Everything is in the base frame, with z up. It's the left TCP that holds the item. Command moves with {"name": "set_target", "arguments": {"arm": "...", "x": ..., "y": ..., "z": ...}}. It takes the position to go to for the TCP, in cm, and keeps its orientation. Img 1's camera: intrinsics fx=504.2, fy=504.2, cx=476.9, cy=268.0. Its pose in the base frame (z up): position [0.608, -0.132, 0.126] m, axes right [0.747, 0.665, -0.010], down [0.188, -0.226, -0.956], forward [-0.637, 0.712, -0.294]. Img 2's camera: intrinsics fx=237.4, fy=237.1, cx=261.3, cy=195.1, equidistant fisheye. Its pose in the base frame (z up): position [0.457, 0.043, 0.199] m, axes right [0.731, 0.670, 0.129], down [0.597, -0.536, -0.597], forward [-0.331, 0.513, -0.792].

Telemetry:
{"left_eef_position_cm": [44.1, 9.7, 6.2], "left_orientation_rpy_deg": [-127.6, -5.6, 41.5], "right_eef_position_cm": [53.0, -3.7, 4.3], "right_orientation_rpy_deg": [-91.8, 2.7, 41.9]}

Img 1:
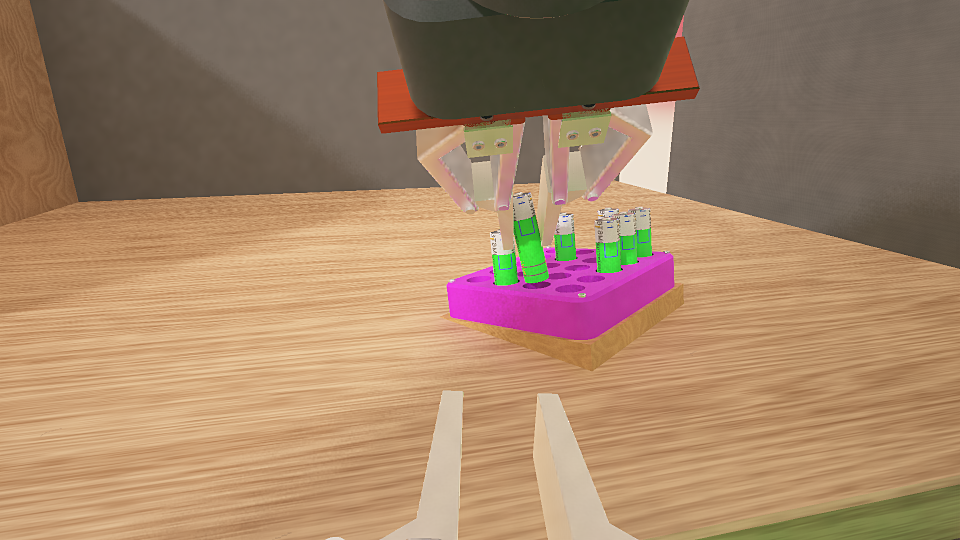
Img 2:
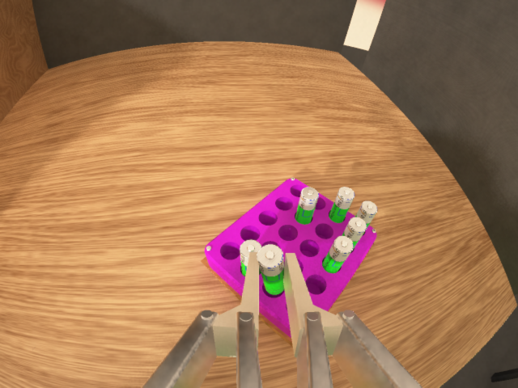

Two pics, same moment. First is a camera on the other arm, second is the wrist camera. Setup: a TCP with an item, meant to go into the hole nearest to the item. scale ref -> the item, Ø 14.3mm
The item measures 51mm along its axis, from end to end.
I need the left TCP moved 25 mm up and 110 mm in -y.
{"name": "set_target", "arguments": {"arm": "left", "x": 44.1, "y": -1.3, "z": 8.7}}
